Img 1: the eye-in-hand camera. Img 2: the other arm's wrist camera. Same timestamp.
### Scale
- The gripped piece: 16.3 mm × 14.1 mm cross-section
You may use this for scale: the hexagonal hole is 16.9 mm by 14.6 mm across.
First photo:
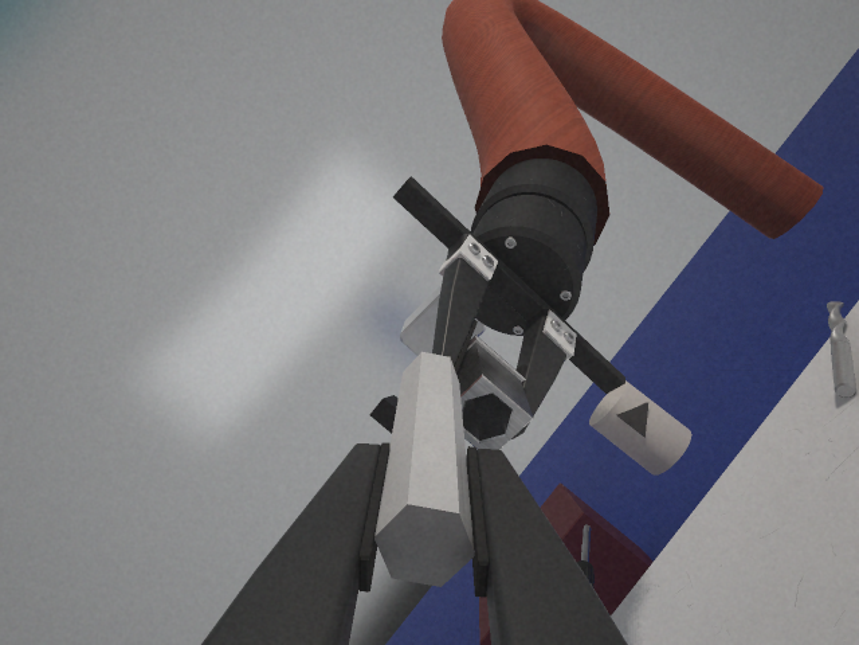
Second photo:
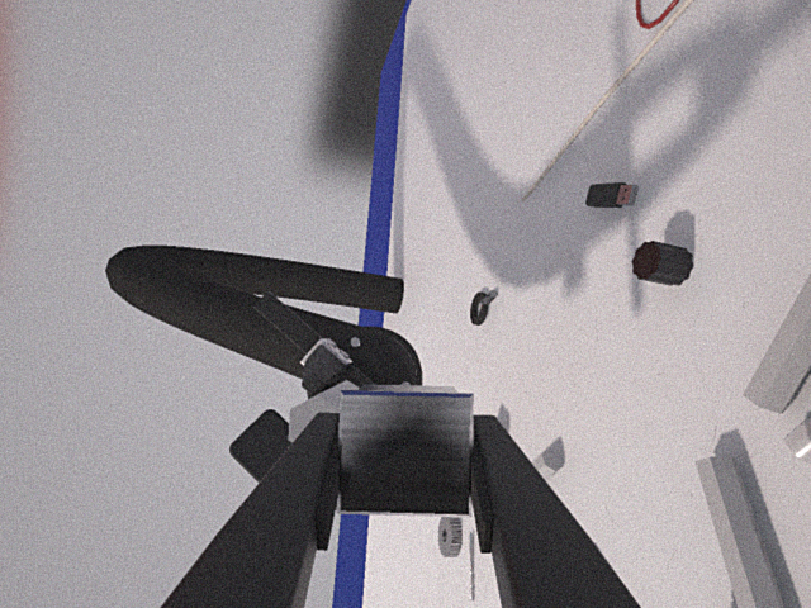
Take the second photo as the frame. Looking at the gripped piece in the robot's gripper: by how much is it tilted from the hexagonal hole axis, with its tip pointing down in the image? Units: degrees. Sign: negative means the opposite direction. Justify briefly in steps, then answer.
Tip at [315, 425]
30 mm back along its center line: [331, 412]
If it were straight, that would be at [333, 409]
The difference has a component of 2.2 px down in the image
At about 3.09 px/mm, that's 2.2 / 3.09 = 0.7 mm
Its rear end leans asin(0.7 / 30) = 1° that way, so its tip points up in the image
Answer: -1
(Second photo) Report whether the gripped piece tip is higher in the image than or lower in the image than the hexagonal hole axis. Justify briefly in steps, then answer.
Tip at [315, 425], hexagonal hole at [407, 425]
Gap along the axis ≈ 10.6 mm
Pushed straight in, it lands at [307, 432]
Its miss has a component of 7.6 px down in the image
Scale that way ≈ 4.1 px/mm
Offset = 7.6 / 4.1 = 1.9 mm
Answer: Lower
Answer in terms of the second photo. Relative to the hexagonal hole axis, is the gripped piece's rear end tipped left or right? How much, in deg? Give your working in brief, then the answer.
Tip at [315, 425]
30 mm back along its center line: [331, 412]
If it were straight, that would be at [333, 409]
The difference has a component of 1.6 px left
At about 3.05 px/mm, that's 1.6 / 3.05 = 0.5 mm
Its rear end leans asin(0.5 / 30) = 1° that way, so its tip points right
Answer: Left, 1°
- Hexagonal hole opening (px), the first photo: [486, 418]
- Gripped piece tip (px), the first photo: [431, 377]
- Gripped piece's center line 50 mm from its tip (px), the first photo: [427, 475]
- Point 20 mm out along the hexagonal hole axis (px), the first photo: [491, 453]
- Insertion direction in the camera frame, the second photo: [-0.02, -0.07, -1.00]
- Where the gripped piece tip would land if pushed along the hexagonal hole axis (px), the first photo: [431, 363]
